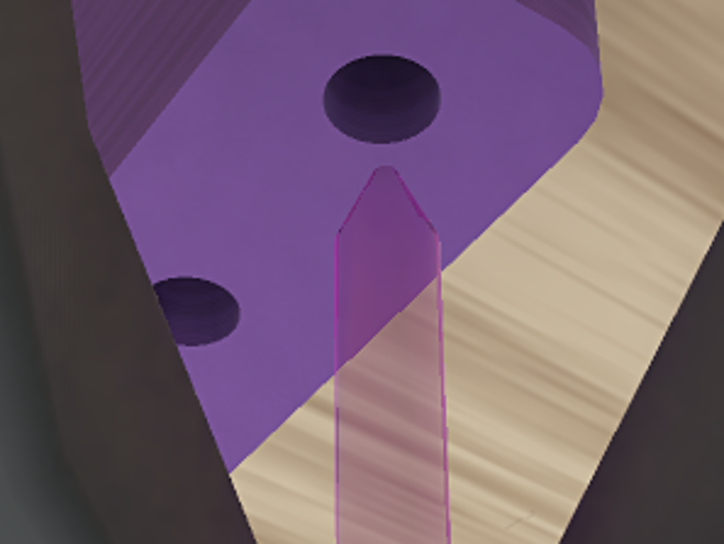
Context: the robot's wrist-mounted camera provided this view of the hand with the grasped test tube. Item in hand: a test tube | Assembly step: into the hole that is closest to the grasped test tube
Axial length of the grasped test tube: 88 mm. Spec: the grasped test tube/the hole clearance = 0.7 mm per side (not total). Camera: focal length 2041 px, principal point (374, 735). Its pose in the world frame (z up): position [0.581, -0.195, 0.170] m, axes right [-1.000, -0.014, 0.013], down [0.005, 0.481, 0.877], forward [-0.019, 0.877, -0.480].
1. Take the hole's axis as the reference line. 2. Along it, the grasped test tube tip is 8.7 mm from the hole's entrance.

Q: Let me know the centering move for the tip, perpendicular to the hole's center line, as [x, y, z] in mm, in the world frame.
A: [0.1, 0.6, 0.0]
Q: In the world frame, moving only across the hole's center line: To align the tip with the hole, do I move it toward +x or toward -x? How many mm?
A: 0.1 mm +x
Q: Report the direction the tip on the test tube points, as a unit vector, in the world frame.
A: [0.00, 0.00, -1.00]
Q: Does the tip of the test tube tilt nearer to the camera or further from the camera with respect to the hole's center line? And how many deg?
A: 0 degrees
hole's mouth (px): (382, 100)
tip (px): (385, 175)
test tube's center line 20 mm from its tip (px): (389, 375)
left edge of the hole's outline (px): (323, 101)
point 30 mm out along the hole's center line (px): (388, 393)
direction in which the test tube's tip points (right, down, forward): [-0.01, -0.88, 0.48]
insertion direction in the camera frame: [-0.01, -0.88, 0.48]
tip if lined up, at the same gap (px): (383, 180)
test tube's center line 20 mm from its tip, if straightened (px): (389, 375)
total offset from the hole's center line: 0.6 mm
